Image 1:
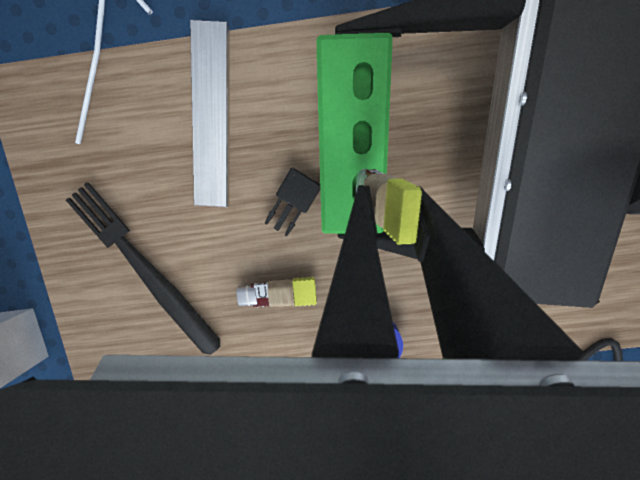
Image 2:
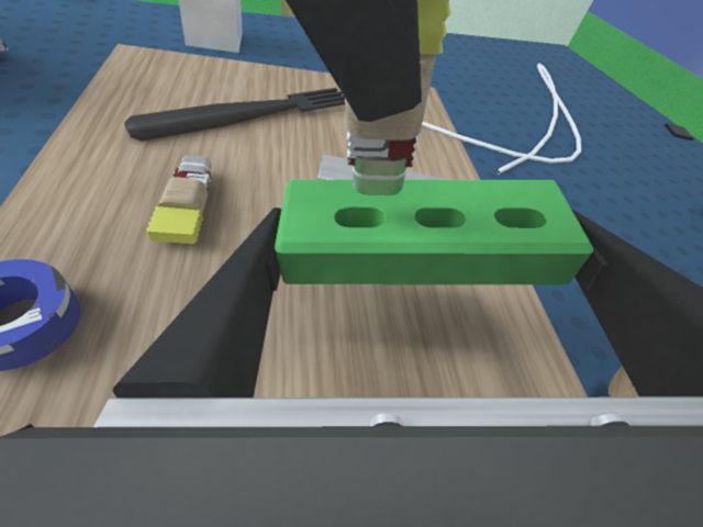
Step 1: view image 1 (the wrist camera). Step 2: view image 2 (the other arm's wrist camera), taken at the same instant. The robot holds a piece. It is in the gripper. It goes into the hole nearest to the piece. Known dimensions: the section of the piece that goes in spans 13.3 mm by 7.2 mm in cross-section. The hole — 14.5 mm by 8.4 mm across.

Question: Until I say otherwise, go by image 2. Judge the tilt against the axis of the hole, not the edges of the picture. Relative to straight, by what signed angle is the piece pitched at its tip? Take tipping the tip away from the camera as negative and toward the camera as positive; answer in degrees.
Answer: -11°

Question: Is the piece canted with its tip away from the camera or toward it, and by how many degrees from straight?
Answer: Tip away from the camera, 11°

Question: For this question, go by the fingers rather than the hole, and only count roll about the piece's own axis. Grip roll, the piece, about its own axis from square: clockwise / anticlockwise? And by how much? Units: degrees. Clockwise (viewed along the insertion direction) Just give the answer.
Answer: 0°

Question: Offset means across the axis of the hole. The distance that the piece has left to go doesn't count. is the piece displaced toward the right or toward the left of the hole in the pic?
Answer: toward the right

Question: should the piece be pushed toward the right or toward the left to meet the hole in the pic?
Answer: toward the left

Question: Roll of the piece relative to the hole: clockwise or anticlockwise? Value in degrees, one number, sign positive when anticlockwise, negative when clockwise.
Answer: -2
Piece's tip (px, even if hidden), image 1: [363, 183]
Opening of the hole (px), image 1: [361, 188]
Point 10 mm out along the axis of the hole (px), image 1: [363, 193]
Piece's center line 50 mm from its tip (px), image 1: [409, 217]
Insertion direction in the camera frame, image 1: [0.02, -0.37, 0.93]
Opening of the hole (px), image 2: [360, 216]
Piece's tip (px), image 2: [378, 185]
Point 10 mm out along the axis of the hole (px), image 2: [360, 188]
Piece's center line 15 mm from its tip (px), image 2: [381, 140]
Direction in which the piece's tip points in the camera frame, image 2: [-0.01, 0.49, 0.87]
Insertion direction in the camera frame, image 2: [-0.01, 0.64, 0.76]
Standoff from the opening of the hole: 11.2 mm
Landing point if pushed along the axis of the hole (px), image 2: [375, 217]
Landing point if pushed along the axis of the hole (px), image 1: [361, 178]
